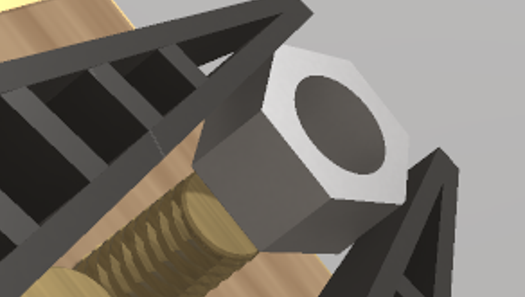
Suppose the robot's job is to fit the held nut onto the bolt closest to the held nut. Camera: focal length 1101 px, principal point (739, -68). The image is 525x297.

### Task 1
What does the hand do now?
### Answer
It's lined up and straight, so guide it straight on.
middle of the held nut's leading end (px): (273, 176)
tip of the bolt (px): (228, 210)
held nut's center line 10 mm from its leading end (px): (340, 125)
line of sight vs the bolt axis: 52.9°
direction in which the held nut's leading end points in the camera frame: [-0.79, 0.59, 0.17]
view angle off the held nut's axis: 55.1°
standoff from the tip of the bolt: 7.0 mm
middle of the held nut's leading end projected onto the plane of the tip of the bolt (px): (228, 211)
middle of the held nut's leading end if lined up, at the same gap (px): (274, 175)
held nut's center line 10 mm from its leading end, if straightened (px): (340, 125)
